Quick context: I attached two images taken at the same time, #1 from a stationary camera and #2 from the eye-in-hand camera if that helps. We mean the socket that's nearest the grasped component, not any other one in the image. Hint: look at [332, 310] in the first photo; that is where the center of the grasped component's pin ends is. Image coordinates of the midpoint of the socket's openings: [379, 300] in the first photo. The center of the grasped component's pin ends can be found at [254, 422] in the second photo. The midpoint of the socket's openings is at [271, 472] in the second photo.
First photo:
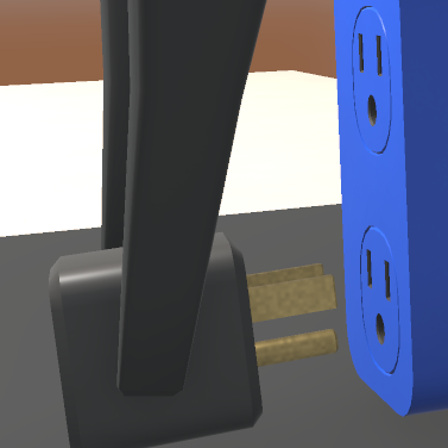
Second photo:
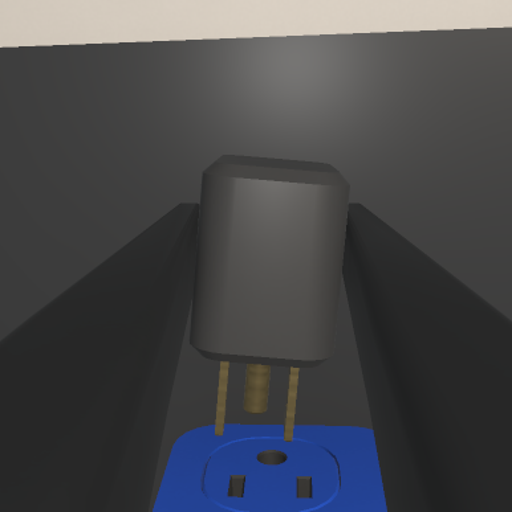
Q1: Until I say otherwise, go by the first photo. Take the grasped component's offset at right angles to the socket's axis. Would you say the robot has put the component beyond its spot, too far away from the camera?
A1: No
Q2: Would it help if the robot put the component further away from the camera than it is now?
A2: Yes
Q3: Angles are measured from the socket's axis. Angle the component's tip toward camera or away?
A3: away
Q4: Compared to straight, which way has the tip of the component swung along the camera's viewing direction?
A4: Toward the camera
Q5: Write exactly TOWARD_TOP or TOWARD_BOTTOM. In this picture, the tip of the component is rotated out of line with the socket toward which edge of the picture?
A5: TOWARD_TOP
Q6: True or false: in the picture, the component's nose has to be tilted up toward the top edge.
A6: False
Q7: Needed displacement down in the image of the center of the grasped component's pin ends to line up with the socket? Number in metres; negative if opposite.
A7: -0.0010
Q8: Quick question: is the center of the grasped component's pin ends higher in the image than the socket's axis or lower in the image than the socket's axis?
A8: Lower
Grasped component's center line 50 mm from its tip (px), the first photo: [62, 357]
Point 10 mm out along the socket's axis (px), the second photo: [271, 424]
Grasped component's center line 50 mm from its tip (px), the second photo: [276, 164]
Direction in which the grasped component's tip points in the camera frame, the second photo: [-0.09, 0.99, 0.10]
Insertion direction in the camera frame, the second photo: [0.00, 0.99, 0.17]
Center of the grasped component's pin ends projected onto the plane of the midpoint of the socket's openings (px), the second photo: [254, 471]
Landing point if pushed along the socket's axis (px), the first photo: [383, 304]
